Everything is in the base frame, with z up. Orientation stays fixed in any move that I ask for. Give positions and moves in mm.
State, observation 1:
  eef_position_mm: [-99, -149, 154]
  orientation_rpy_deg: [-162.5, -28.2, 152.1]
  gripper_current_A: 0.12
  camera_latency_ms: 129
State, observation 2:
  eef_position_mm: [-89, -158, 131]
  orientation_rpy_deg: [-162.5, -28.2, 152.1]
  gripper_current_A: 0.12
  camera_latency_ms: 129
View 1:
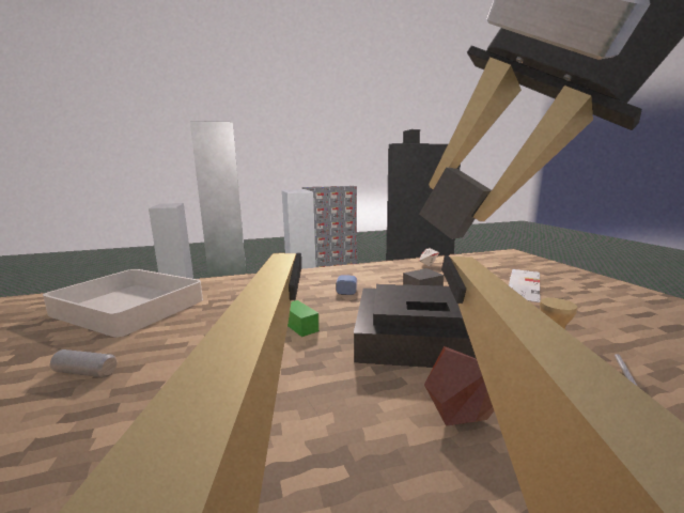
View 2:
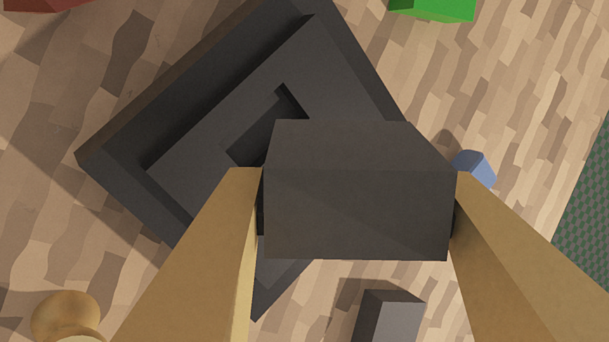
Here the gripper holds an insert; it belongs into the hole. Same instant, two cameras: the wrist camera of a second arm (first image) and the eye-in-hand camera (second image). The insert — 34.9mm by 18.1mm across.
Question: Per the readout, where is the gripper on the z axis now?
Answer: 131 mm

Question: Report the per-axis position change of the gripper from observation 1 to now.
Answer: [10, -9, -23]

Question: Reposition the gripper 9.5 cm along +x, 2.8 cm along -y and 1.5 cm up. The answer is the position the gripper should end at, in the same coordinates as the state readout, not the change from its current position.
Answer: [6, -186, 146]
